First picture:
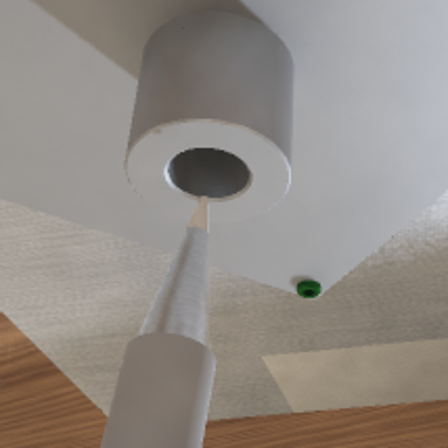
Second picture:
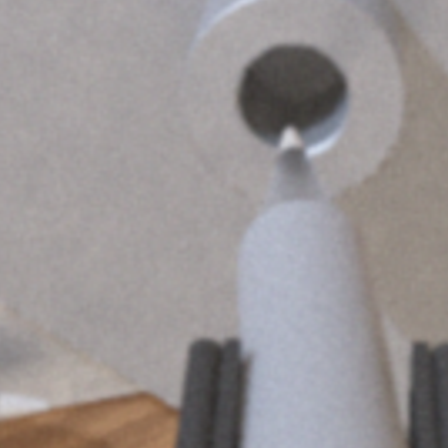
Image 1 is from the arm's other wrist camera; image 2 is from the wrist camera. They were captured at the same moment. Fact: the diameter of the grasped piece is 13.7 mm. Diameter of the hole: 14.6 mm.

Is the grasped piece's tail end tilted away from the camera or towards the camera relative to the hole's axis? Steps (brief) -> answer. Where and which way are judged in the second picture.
If it were straight, the grasped piece would be seen about 20° from end-on
It's seen about 24° from end-on
Its tail end leans 24 - 20 = 4° away from the camera, so its leading end points towards the camera
=> away
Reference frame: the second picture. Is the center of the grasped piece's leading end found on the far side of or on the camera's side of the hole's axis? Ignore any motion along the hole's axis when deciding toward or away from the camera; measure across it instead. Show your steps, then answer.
The second picture: leading end at (290, 134), hole at (293, 99)
The first picture: leading end at (204, 198), hole at (208, 176)
Let g be the gap along the axis, d the offset away from the second picture's camera, and s the offset to the right in the second picture
s ≈ 0.1 mm
In the second picture it looks 4.3 mm out along the axis: 0.32 g + 0.95 d = 4.3
In the first picture it looks 4.0 mm out along the axis: 0.78 g - 0.62 d + 0.05 s = 4.0
Solving: g = 6.9 mm, d = 2.2 mm
=> far side
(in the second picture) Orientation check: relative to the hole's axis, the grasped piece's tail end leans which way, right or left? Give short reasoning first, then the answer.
Leading end at (290, 134)
50 mm back along its center line: (313, 359)
If it were straight, that would be at (272, 324)
The difference has a component of 44.1 px right
At about 10.96 px/mm, that's 44.1 / 10.96 = 4.0 mm
Its tail end leans asin(4.0 / 50) = 5° that way, so its leading end points left
=> right
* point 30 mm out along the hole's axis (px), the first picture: (194, 322)
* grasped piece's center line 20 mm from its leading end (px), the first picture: (184, 292)
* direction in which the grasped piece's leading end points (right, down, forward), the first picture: [0.08, -0.77, 0.63]
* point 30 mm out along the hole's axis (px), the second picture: (284, 187)
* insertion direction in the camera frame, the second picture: [0.01, -0.16, 0.99]
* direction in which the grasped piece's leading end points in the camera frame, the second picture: [-0.06, -0.23, 0.97]
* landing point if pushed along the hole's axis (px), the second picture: (292, 116)
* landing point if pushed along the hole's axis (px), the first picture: (207, 168)
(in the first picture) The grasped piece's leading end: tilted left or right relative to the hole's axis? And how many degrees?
5° right
